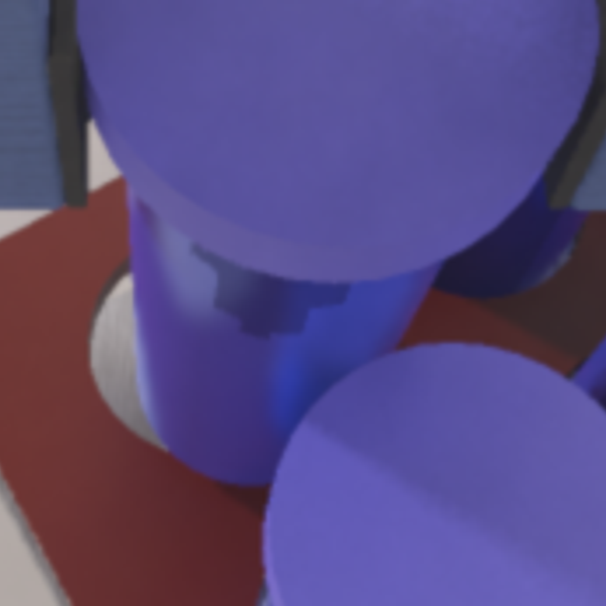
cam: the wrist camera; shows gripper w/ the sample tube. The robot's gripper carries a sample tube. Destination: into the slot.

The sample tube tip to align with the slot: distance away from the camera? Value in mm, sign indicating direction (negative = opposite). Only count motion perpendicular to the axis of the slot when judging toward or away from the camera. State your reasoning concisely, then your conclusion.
Tip at [249, 372], slot at [206, 339]
Gap along the axis ≈ 2.1 mm
Pushed straight in, it lands at [248, 378]
Its miss has a component of 33.4 px nearer to the camera
Scale that way ≈ 9.43 px/mm
Offset = 33.4 / 9.43 = 3.5 mm
Final answer: 3.5
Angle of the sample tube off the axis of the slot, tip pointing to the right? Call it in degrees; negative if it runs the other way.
-1
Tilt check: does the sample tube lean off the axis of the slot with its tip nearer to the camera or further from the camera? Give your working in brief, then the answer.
Tip at [249, 372]
50 mm back along its center line: [285, 218]
If it were straight, that would be at [281, 184]
The difference has a component of 33.1 px nearer to the camera
At about 12.64 px/mm, that's 33.1 / 12.64 = 2.6 mm
Its tail end leans asin(2.6 / 50) = 3° that way, so its tip points further from the camera
Final answer: Further
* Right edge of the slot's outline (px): [324, 354]
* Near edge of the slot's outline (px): [191, 455]
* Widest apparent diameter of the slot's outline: 236 px
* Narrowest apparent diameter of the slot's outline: 226 px
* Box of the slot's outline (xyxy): [89, 229, 324, 455]
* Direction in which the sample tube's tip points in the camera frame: [-0.01, 0.37, 0.93]
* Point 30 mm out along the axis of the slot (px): [214, 236]
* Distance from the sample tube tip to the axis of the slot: 6.0 mm
